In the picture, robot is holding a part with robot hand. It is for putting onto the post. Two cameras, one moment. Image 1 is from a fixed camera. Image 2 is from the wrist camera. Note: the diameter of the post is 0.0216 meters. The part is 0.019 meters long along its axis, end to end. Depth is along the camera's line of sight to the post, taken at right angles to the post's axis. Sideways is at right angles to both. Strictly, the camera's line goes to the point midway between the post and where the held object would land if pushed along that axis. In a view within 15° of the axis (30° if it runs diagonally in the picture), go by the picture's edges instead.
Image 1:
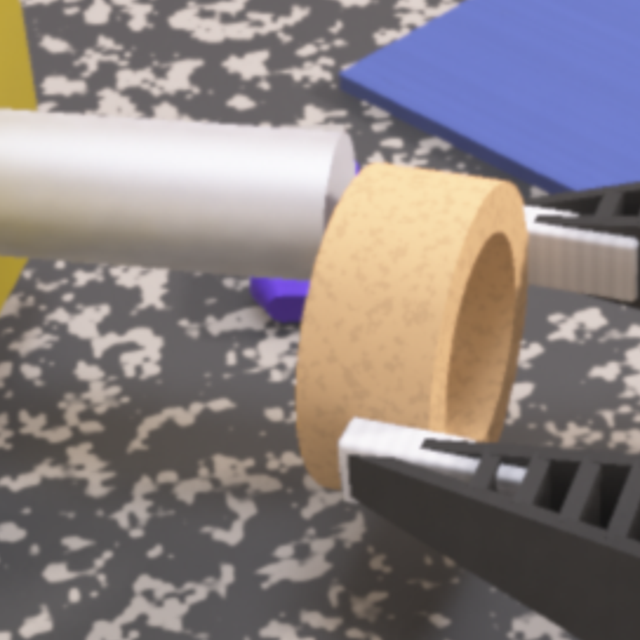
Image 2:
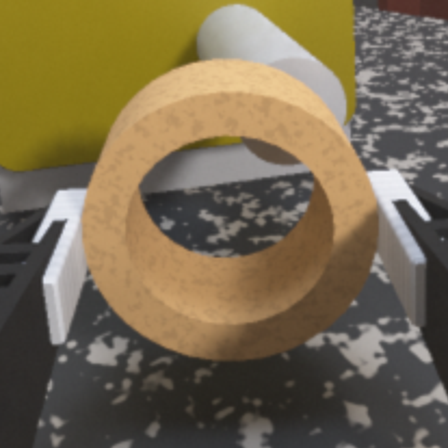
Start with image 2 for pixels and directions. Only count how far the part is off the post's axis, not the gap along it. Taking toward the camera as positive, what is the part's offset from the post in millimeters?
-3.0 mm
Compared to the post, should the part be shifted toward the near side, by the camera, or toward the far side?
Toward the near side, 3.0 mm.
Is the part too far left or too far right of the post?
left
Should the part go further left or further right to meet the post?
right
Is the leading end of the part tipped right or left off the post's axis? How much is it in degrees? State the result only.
7° right
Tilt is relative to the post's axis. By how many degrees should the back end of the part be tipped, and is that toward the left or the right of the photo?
7°, toward the right.
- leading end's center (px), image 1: x=354, y=324
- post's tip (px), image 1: x=339, y=208
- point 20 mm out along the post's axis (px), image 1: x=478, y=218
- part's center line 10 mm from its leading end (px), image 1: x=422, y=336
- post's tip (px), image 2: x=291, y=112
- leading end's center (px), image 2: x=225, y=179
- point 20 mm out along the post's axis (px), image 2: x=325, y=155
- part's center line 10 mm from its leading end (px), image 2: x=227, y=206
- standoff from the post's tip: 4.5 mm
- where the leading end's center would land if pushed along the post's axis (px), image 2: x=221, y=169
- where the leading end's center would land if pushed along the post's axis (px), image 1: x=322, y=322
